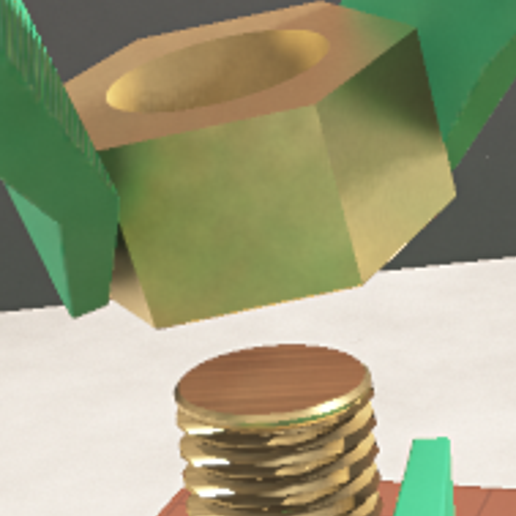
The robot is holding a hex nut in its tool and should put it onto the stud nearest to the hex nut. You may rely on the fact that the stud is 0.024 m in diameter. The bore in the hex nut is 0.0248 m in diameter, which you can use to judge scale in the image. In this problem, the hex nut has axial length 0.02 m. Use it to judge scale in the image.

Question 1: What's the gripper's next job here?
Tilt the hex nut's tail end 10° right and 5° to the far side, pivoting on its lower end. Shift the hex nut 1 mm left and 2 mm to the near side. Then slide it straight on.
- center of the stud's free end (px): (272, 377)
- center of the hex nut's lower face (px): (267, 238)
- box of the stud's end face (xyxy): [178, 344, 364, 414]
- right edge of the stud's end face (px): (365, 369)
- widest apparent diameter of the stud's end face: 187 px
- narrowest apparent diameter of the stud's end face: 69 px
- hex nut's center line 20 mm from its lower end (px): (219, 72)
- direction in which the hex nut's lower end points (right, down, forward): [0.18, 0.85, 0.49]
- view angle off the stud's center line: 68°
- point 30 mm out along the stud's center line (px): (248, 126)
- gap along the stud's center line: 16 mm
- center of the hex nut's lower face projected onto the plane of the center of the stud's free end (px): (280, 370)
